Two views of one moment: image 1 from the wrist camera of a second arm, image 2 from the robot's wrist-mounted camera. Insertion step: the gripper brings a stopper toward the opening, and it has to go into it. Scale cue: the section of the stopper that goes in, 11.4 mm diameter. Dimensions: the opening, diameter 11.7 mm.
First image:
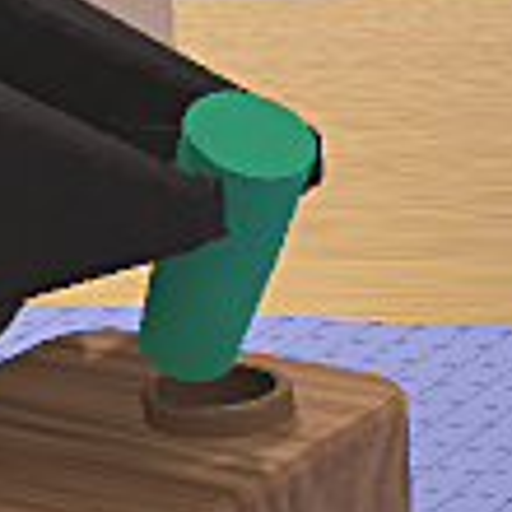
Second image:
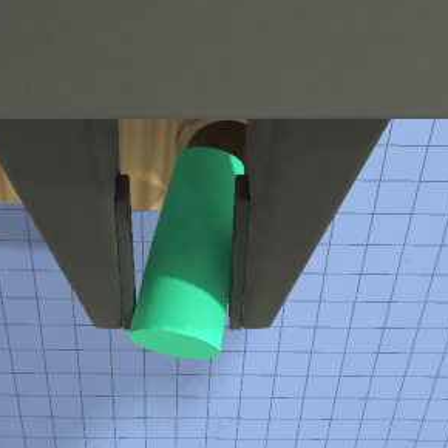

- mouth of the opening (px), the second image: (225, 154)
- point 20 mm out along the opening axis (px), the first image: (204, 187)
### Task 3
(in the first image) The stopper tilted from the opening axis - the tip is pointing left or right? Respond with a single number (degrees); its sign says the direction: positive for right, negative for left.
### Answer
-15.6
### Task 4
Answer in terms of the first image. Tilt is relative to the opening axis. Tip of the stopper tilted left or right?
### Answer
Left
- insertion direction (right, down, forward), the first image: [0.03, 0.94, 0.35]
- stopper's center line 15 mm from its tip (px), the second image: (190, 263)
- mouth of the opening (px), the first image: (217, 385)
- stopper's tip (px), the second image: (210, 164)
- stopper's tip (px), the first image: (187, 345)
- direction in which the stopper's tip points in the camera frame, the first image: [-0.29, 0.70, 0.65]
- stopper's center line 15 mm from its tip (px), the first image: (222, 229)
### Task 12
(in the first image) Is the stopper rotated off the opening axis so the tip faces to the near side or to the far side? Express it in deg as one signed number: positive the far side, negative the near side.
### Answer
+24.4
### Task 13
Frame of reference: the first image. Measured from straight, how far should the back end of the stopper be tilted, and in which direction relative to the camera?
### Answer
24.4°, away from the camera
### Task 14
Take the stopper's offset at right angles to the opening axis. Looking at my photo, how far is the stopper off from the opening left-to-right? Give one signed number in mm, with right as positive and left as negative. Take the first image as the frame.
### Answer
-2.7 mm
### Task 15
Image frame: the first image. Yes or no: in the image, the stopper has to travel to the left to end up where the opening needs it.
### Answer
No
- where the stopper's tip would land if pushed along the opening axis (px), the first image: (190, 391)
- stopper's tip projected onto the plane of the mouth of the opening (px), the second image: (209, 145)
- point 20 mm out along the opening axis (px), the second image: (231, 245)
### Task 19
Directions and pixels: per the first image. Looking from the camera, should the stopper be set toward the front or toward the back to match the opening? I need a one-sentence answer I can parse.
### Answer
It should be set toward the back.
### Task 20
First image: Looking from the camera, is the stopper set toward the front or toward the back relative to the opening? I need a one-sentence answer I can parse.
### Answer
It is set toward the front.
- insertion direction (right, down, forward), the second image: [0.00, -0.71, 0.70]
